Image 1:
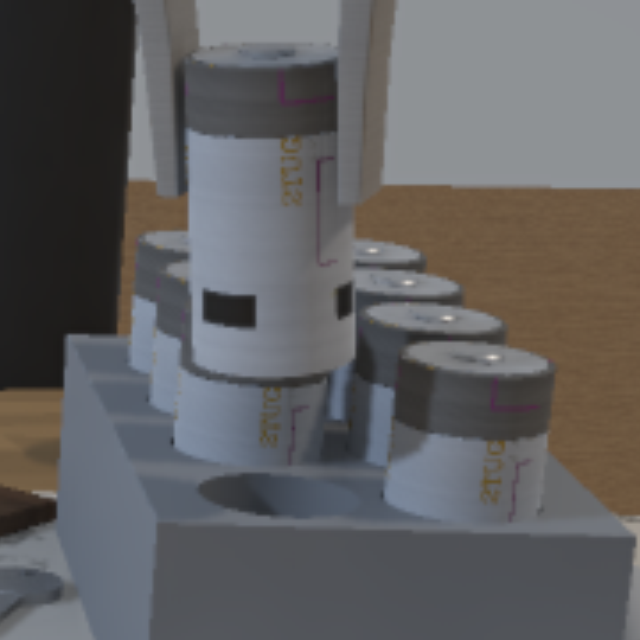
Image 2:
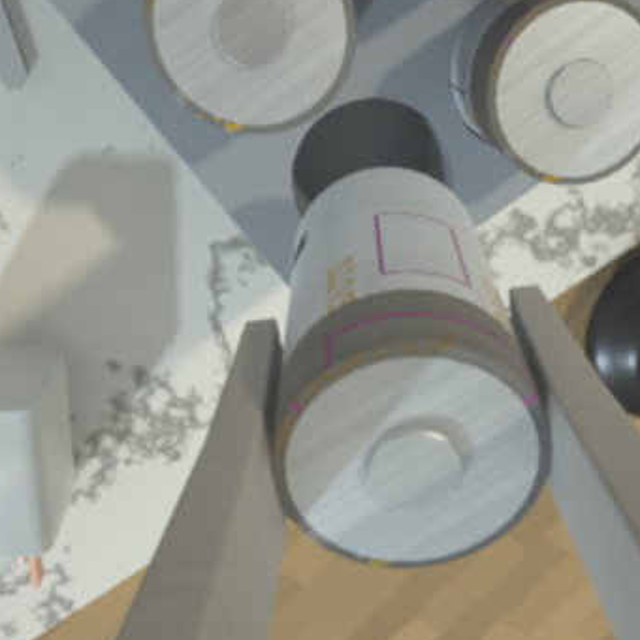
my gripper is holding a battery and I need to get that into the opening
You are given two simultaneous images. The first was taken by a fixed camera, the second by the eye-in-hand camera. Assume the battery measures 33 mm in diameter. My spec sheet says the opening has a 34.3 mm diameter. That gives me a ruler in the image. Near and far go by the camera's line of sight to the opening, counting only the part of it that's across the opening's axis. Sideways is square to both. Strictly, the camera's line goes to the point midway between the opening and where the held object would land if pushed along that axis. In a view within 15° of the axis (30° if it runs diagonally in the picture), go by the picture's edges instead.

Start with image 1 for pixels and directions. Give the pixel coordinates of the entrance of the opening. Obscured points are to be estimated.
[279, 495]

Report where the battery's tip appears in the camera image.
[274, 357]

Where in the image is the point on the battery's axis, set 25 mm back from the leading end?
[271, 236]

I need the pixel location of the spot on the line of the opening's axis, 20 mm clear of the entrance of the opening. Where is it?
[287, 401]

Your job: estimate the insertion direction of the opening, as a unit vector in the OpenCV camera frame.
[-0.08, 0.94, 0.33]

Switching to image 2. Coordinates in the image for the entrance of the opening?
[373, 181]

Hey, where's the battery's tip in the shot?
[386, 254]

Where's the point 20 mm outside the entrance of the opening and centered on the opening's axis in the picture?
[385, 207]

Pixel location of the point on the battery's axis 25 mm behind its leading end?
[395, 320]

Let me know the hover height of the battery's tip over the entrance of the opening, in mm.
30.1 mm

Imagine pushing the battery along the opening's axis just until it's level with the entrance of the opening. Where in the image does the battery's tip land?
[368, 208]

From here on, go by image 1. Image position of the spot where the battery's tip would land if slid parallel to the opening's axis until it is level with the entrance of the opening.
[262, 500]

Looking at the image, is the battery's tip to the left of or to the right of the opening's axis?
left

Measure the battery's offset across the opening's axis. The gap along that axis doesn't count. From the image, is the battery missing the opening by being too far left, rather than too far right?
Yes

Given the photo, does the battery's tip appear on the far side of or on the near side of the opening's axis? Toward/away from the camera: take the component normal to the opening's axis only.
near side

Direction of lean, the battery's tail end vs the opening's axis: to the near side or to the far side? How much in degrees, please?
near side, 3°

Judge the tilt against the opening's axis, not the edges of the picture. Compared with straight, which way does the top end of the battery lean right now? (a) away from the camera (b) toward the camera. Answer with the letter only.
b
